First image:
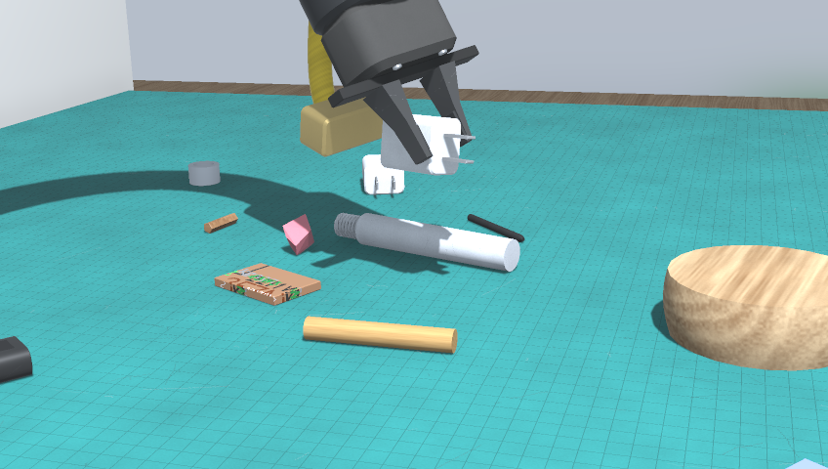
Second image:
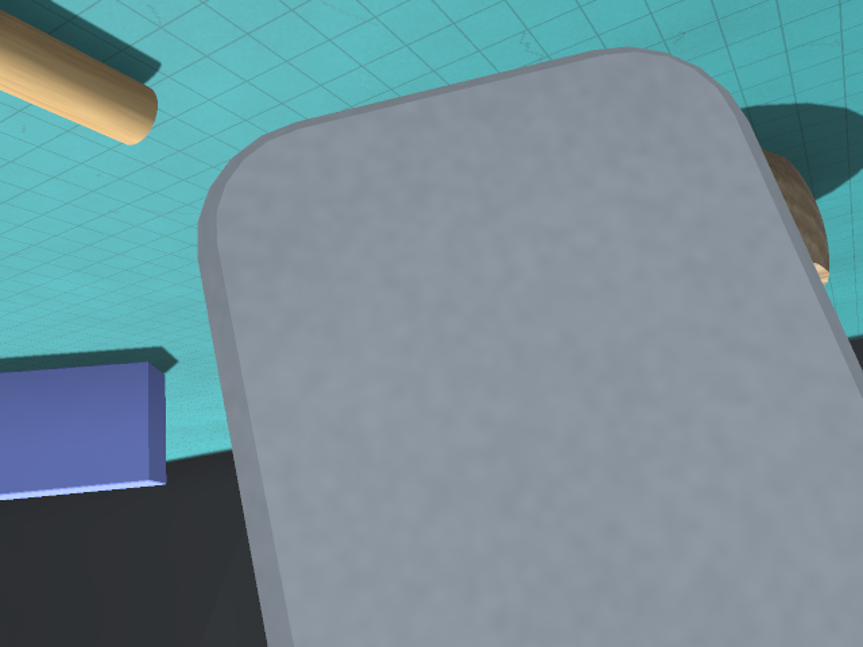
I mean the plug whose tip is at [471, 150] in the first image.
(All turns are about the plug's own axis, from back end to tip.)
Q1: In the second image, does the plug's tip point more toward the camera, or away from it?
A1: away

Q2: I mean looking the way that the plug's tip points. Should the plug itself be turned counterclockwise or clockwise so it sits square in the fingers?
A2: clockwise

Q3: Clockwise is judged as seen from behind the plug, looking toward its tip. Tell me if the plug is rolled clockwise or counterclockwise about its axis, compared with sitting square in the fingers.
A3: counterclockwise

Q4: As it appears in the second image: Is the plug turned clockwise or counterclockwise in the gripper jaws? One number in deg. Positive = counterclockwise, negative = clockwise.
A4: 16.2
